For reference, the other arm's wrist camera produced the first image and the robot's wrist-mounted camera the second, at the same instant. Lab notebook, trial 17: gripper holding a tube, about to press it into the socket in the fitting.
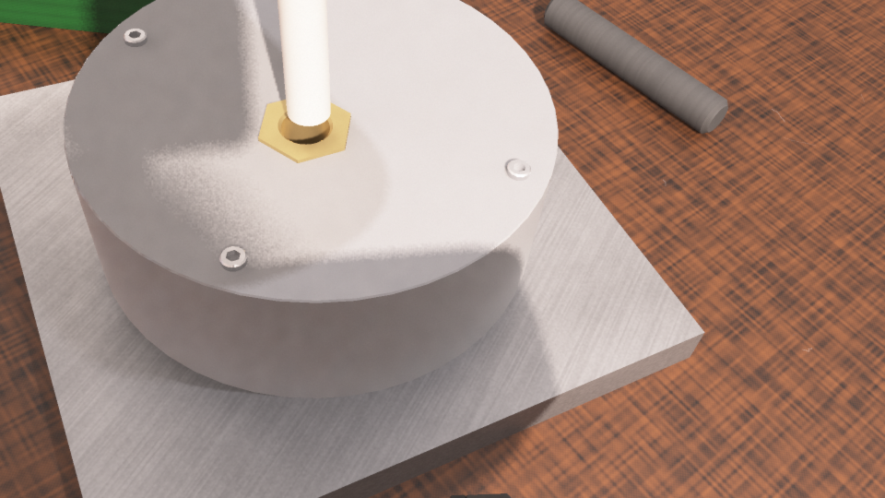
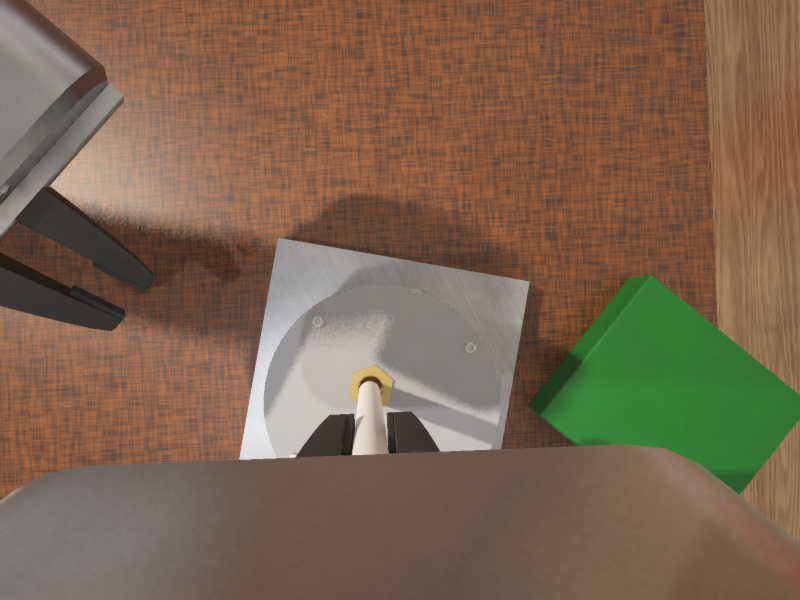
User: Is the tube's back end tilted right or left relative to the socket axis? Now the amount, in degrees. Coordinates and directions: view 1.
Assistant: Left, 1.5°
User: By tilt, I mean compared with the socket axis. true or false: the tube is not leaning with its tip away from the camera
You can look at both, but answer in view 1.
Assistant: true
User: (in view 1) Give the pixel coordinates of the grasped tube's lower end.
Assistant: [308, 111]
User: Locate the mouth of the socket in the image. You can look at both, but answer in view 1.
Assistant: [305, 125]
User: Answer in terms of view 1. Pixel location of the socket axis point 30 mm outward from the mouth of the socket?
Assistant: [302, 22]
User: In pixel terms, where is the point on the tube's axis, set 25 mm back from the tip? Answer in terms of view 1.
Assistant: [303, 23]
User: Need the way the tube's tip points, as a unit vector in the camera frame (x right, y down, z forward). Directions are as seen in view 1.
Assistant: [-0.07, 0.65, 0.76]
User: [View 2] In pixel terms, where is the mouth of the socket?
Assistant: [370, 388]
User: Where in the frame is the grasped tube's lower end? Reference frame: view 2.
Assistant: [369, 391]
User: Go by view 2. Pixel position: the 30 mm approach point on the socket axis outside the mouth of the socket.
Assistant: [368, 403]
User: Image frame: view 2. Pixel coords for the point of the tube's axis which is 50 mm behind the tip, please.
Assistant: [370, 422]
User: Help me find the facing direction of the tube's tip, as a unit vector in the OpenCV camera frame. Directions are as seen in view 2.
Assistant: [-0.05, 0.01, 1.00]
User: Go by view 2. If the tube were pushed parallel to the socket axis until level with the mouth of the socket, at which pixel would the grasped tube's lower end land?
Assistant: [369, 389]
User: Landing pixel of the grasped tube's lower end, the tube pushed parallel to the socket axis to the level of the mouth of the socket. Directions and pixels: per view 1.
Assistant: [309, 125]
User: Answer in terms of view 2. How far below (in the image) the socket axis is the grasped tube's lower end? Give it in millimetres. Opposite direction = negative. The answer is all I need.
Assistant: +0.7
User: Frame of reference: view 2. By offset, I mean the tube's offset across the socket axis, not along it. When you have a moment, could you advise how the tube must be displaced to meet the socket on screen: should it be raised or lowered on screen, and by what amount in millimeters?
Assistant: Raised, 0.7 mm
